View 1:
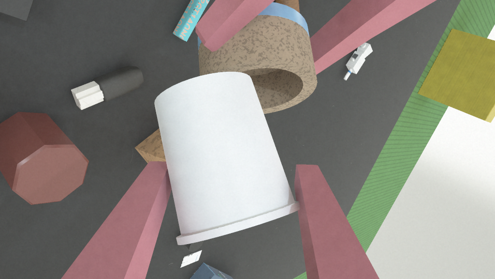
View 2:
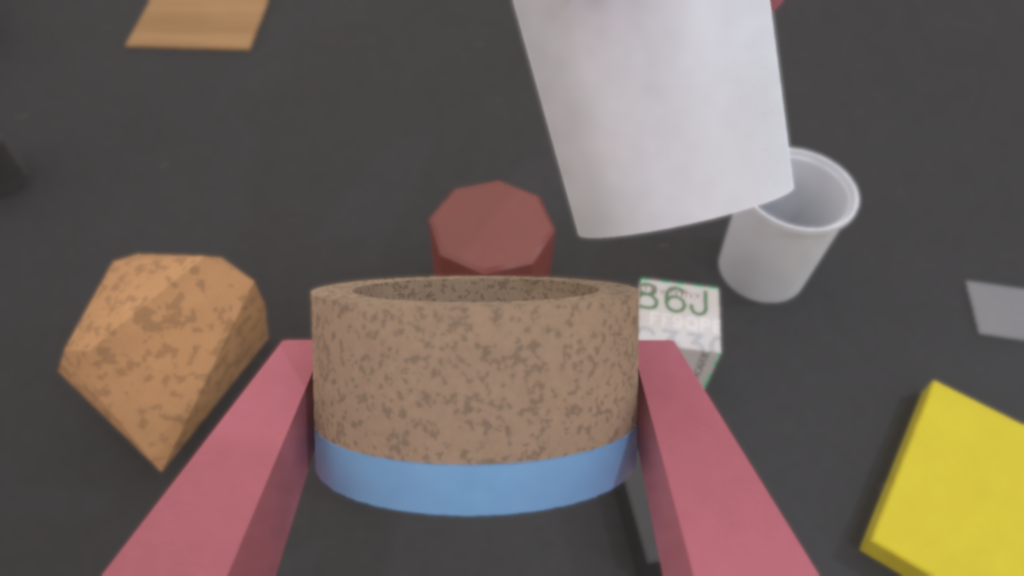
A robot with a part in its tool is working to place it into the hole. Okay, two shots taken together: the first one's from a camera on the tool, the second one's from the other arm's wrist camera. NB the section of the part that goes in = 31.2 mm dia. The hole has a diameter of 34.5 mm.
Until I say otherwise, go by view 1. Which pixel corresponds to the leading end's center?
(204, 93)
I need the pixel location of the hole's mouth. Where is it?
(258, 91)
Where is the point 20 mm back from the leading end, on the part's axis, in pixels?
(220, 153)
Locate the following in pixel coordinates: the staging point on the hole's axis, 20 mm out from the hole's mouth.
(264, 139)
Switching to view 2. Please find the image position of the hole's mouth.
(476, 288)
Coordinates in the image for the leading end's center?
(681, 210)
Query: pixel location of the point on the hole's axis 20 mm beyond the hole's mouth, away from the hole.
(476, 144)
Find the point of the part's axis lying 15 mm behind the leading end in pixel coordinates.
(660, 108)
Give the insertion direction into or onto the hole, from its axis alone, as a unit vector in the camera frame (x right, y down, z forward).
[0.00, 1.00, 0.09]
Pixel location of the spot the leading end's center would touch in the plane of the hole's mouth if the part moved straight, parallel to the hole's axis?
(680, 284)
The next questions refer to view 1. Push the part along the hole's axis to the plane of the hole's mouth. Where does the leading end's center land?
(202, 62)
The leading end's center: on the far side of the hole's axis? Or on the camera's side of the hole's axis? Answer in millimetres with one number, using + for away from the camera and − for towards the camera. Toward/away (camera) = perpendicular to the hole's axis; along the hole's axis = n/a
-23.7
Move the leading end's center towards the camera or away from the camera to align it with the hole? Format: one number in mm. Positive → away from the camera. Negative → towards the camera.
23.7
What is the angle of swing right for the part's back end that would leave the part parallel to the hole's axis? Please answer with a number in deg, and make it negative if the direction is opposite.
-11
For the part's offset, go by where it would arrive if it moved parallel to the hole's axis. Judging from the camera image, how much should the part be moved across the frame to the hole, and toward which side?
19.1 mm toward the right
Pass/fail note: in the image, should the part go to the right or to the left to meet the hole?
To the right
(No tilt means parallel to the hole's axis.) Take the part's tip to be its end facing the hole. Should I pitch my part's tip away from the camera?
Yes.
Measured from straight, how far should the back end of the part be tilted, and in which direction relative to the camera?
10°, toward the camera
